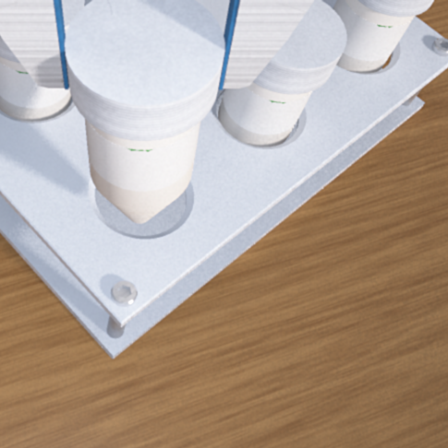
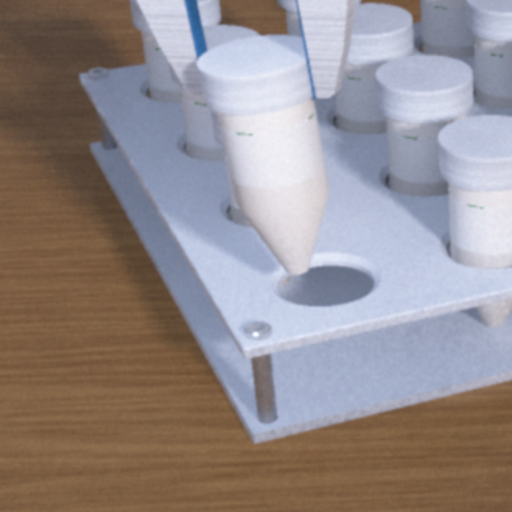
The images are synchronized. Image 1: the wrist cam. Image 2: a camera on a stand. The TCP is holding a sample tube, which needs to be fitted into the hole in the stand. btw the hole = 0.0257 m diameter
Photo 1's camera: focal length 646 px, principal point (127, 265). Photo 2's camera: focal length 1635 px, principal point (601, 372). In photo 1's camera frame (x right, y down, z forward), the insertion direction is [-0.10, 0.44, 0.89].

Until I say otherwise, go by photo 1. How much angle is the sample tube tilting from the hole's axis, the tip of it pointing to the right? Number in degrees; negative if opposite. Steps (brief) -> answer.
Tip at (139, 213)
50 mm back along its center line: (143, 73)
If it were straight, that would be at (171, 74)
The difference has a component of 26.8 px to the left
At about 5.44 px/mm, that's 26.8 / 5.44 = 4.9 mm
Its back end leans asin(4.9 / 50) = 6° that way, so its tip points to the right
=> 6

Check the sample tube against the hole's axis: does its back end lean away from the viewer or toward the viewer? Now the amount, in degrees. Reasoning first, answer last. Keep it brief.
Tip at (139, 213)
50 mm back along its center line: (143, 73)
If it were straight, that would be at (171, 74)
The difference has a component of 4.2 px toward the viewer
At about 4.1 px/mm, that's 4.2 / 4.1 = 1.0 mm
Its back end leans asin(1.0 / 50) = 1° that way, so its tip points away from the viewer
=> 1 degree toward

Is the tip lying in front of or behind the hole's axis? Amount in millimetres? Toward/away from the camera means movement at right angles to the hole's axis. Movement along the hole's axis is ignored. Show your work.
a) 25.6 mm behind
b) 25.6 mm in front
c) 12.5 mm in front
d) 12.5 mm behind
Photo 1: tip at (139, 213), hole at (141, 192)
Photo 2: tip at (297, 269), hole at (325, 279)
Let g be the gap along the axis, d the offset away from photo 1's camera, and s the offset to the right in photo 1
s ≈ 0.6 mm
In photo 1 it looks -5.4 mm out along the axis: 0.55 g + 0.83 d = -5.4
In photo 2 it looks 2.9 mm out along the axis: 0.88 g + 0.39 d - 0.29 s = 2.9
Solving: g = 9.0 mm, d = -12.5 mm
=> c
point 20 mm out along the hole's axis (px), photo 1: (151, 148)
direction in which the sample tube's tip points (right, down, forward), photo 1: [0.00, 0.44, 0.90]
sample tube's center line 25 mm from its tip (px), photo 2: (280, 180)
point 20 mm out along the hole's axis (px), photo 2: (320, 211)
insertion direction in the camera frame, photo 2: [-0.02, 0.84, 0.54]
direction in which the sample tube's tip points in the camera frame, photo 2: [0.08, 0.85, 0.51]
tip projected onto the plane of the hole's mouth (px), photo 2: (300, 300)
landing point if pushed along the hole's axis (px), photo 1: (135, 231)

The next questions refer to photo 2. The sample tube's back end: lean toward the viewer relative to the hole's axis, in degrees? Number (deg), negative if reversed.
-2
